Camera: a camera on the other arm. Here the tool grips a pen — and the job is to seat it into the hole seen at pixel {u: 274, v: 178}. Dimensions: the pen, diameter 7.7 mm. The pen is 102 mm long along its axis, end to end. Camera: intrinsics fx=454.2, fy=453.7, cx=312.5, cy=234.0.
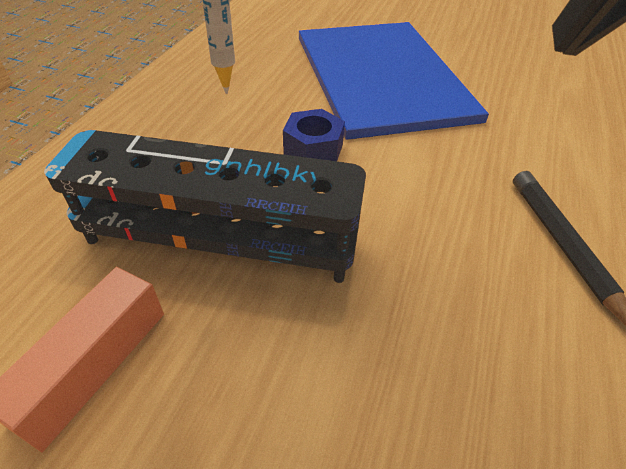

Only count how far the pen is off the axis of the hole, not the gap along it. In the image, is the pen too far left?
Yes

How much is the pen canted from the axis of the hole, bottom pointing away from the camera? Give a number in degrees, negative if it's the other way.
-2.0

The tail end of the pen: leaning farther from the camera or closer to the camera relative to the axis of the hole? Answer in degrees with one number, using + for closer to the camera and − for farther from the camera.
-2.0

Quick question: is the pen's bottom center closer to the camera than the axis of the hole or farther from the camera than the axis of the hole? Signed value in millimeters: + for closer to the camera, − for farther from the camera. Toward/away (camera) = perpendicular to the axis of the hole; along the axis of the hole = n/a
+2.1

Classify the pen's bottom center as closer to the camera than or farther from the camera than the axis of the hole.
Closer

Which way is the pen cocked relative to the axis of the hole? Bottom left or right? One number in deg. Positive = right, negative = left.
-0.6

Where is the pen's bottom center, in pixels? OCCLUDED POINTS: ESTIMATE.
[226, 93]

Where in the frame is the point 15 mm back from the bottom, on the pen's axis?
[221, 49]

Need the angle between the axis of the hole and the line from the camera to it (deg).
49.4

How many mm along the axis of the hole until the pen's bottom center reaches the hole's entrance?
40.8 mm

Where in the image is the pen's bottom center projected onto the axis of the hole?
[270, 88]

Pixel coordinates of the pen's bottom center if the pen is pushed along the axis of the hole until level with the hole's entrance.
[238, 184]
